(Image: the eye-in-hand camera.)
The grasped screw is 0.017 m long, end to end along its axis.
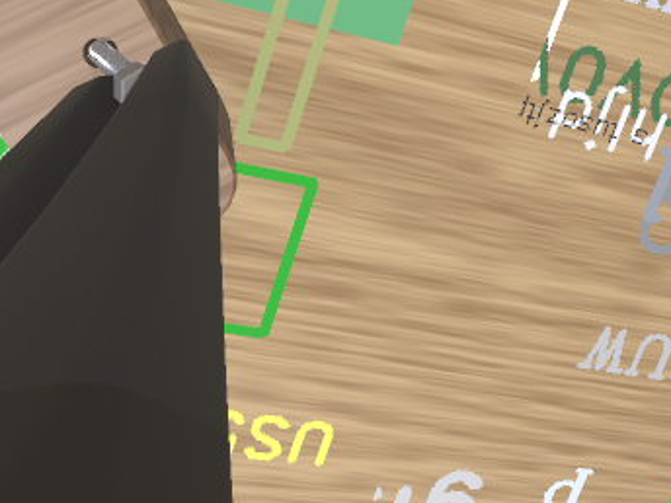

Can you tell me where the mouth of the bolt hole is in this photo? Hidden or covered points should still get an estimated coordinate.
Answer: [100, 52]
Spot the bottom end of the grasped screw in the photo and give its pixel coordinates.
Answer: [99, 51]
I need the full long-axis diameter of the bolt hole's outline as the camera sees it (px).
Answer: 36 px
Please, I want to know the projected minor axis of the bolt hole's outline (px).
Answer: 32 px
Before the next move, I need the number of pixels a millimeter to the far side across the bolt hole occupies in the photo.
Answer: 7.5
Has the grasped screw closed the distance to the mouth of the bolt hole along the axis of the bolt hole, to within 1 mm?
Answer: yes
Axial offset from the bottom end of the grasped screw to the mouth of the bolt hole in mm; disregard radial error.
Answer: 1 mm
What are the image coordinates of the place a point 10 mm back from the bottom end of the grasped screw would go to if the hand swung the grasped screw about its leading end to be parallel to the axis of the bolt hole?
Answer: [94, 80]
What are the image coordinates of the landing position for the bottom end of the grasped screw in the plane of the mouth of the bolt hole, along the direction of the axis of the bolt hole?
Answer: [99, 49]
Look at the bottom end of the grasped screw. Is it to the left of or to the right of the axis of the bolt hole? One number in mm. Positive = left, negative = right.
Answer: 0
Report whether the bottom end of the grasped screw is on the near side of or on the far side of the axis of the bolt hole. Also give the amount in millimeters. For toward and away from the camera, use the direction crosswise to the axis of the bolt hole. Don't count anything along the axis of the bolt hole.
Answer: 0 mm
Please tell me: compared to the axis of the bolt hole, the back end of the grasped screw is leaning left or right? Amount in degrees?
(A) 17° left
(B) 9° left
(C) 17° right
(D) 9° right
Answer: C
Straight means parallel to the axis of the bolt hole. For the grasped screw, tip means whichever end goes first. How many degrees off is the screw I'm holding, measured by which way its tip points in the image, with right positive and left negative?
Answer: -17°
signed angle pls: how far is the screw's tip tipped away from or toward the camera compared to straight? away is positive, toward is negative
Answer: +8°
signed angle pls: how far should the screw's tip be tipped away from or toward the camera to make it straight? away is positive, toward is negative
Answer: -8°
